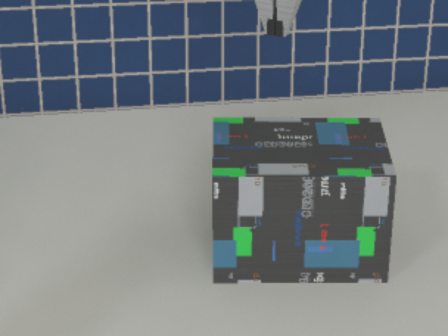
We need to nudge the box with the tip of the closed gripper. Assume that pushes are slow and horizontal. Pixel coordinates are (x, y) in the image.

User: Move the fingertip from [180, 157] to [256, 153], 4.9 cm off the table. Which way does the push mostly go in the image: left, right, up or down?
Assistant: right

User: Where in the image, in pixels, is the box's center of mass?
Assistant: [298, 198]

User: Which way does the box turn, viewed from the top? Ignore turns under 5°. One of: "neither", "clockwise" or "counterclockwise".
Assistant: clockwise
